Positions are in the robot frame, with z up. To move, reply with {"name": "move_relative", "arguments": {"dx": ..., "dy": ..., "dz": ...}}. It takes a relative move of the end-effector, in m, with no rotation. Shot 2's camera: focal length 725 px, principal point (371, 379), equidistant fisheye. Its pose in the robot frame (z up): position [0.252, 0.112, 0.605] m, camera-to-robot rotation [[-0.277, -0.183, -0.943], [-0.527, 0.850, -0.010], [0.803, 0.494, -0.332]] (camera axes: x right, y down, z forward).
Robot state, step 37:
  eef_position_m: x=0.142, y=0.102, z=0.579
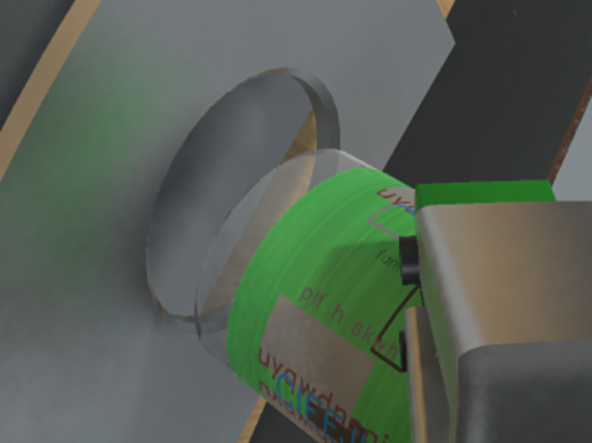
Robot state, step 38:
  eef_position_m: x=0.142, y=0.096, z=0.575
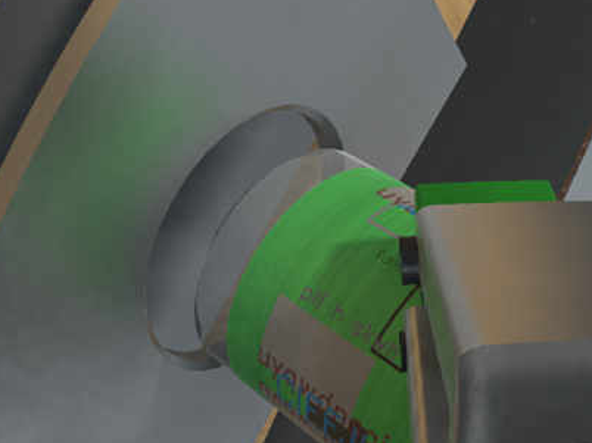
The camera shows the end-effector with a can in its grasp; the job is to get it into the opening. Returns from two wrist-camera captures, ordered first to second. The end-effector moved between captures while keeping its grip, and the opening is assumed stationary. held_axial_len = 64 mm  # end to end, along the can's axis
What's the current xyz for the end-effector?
x=0.142, y=0.096, z=0.575
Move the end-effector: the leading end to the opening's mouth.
{"name": "move_relative", "arguments": {"dx": 0.003, "dy": 0.001, "dz": -0.004}}
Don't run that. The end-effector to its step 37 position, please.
{"name": "move_relative", "arguments": {"dx": 0.000, "dy": 0.006, "dz": 0.004}}
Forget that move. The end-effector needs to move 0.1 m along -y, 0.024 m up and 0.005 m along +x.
{"name": "move_relative", "arguments": {"dx": 0.005, "dy": -0.100, "dz": 0.024}}
